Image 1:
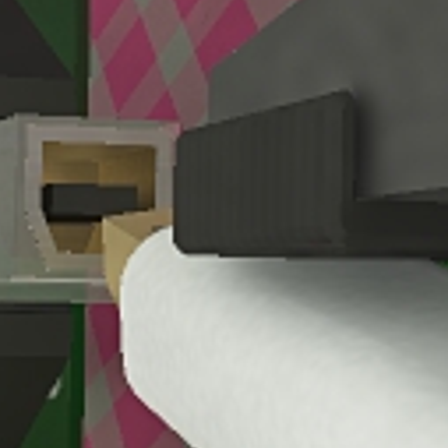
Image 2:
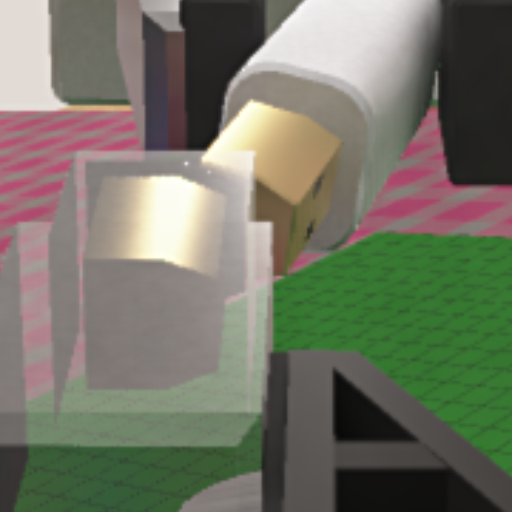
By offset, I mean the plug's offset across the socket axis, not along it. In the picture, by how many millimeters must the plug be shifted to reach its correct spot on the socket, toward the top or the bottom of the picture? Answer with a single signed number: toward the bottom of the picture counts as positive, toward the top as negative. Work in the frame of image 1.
-5 mm

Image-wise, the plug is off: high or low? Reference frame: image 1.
Low

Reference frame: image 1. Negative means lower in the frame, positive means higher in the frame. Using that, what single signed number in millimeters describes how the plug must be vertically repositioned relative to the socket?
+5 mm

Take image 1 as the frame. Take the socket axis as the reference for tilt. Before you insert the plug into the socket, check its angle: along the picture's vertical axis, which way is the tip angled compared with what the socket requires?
Up

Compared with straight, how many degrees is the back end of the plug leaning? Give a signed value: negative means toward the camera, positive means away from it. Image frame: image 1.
-2°

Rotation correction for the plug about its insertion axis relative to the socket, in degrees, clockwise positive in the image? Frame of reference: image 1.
+10

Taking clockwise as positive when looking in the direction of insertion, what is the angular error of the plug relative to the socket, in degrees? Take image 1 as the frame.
-10°

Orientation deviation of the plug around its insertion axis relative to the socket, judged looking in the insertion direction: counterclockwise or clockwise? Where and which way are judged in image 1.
counterclockwise

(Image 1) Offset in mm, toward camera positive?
-1 mm

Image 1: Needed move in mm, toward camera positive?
1 mm
